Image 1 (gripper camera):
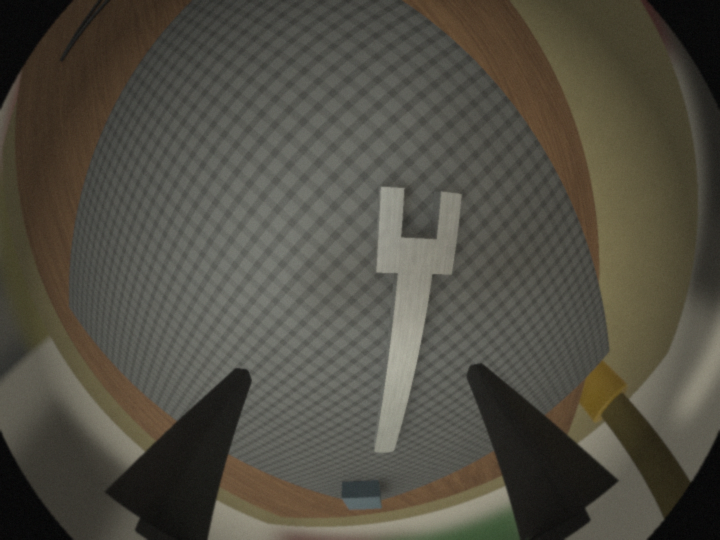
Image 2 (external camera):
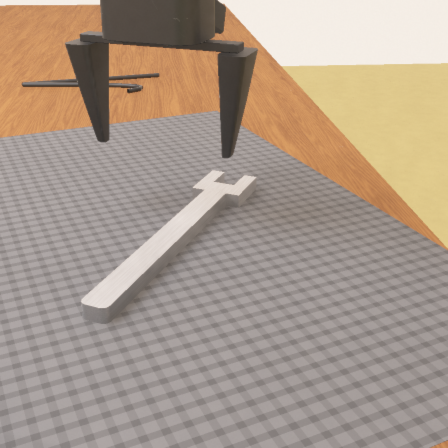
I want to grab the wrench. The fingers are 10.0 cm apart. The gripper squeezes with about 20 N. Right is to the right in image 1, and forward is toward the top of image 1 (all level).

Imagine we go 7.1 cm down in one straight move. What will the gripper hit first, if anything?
The table
